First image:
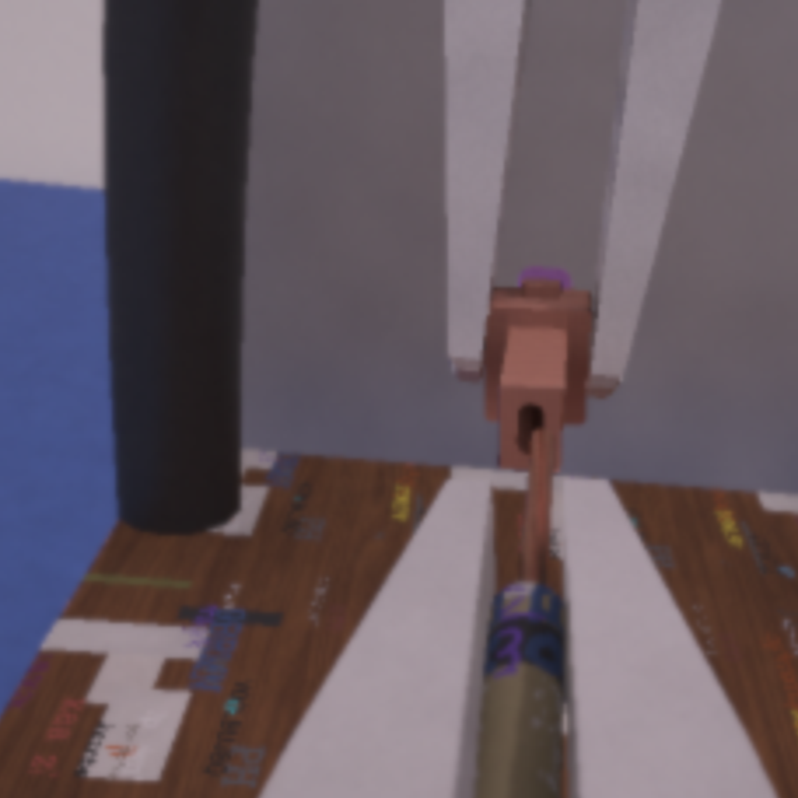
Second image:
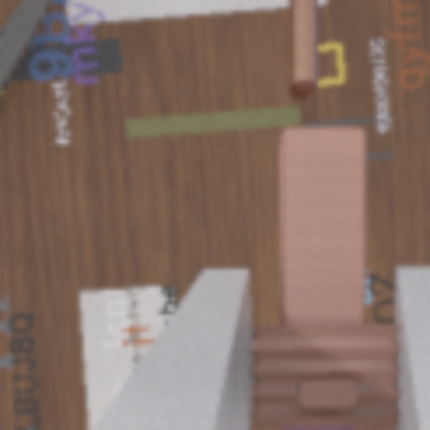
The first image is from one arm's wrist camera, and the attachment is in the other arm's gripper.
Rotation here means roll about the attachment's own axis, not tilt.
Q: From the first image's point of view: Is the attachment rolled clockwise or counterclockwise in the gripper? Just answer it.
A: Counterclockwise
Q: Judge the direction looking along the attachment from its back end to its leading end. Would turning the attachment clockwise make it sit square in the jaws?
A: No
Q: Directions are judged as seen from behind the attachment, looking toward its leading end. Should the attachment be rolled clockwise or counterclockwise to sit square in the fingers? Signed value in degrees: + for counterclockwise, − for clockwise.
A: 5
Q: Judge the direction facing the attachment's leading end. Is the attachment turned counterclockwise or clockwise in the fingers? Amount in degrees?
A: 5 degrees counterclockwise
